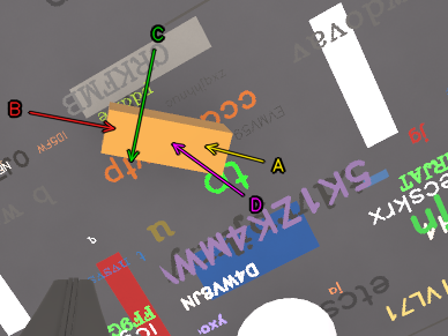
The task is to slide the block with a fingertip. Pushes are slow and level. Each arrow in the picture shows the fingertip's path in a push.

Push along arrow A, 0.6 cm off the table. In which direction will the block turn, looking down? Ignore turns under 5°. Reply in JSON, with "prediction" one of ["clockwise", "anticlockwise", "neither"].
{"prediction": "neither"}
